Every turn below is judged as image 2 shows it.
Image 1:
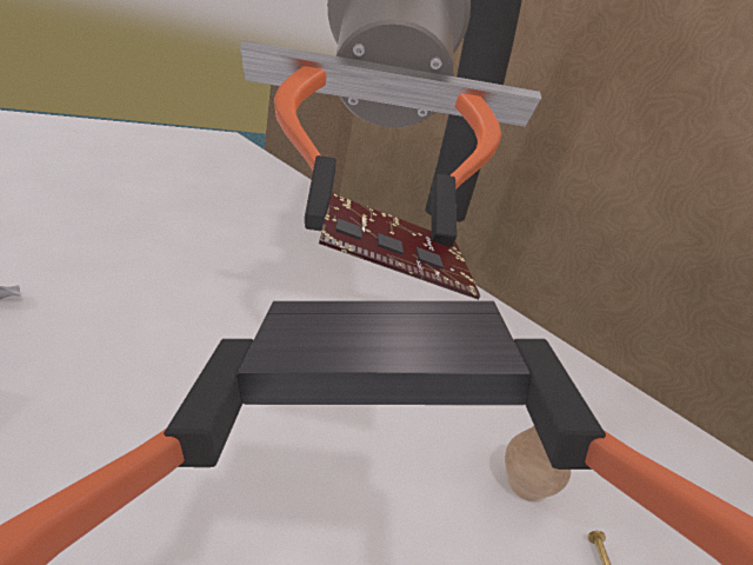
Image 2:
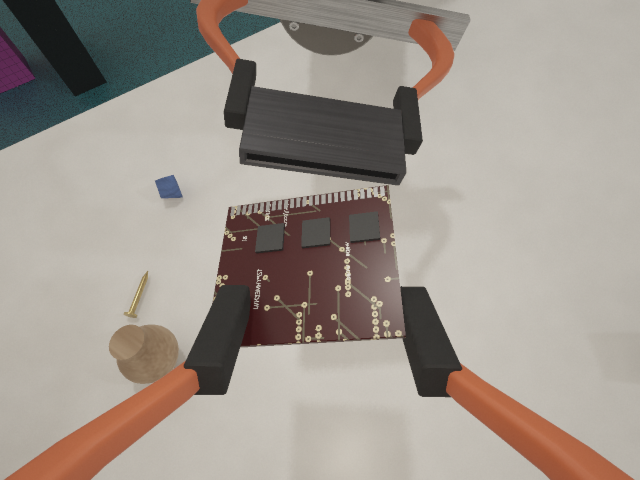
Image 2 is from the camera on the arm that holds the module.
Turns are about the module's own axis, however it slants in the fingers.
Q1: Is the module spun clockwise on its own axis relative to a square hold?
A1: no
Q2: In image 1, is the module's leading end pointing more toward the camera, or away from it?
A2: toward
